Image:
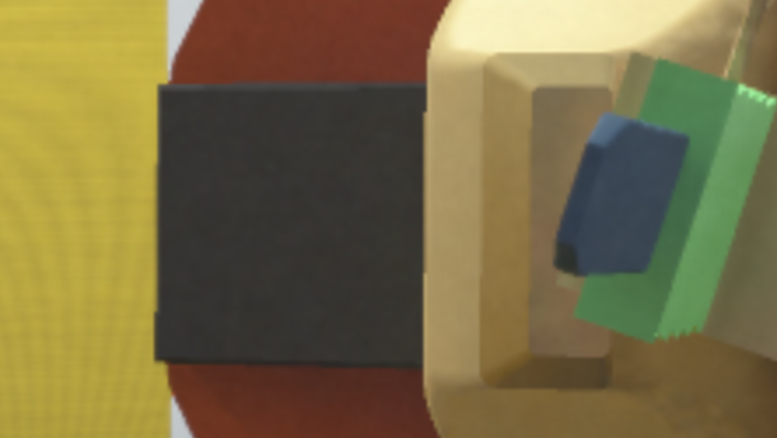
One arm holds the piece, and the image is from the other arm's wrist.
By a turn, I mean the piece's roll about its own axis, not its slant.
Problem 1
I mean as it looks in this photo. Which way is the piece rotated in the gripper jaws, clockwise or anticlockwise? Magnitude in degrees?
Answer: 18 degrees clockwise
